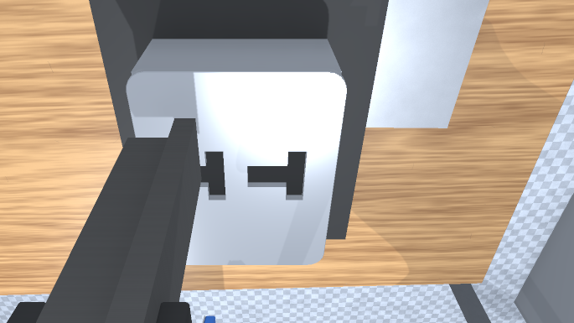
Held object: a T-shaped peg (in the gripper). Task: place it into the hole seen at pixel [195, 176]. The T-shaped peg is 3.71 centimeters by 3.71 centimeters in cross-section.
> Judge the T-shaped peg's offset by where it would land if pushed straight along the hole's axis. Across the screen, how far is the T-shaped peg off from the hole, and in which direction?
21.6 mm to the left

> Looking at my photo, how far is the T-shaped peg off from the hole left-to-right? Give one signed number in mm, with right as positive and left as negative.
-21.6 mm

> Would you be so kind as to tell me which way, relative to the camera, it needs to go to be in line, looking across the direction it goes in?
Away from the camera

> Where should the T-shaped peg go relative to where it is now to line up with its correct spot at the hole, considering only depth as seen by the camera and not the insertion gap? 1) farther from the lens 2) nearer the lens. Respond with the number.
1
